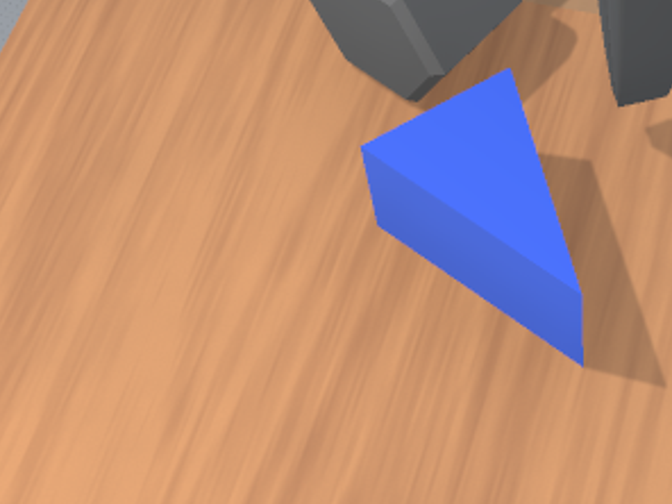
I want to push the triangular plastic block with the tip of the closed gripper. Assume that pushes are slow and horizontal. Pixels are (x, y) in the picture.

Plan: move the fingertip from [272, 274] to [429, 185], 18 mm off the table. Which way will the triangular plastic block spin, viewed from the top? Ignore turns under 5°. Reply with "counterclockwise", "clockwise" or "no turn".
clockwise
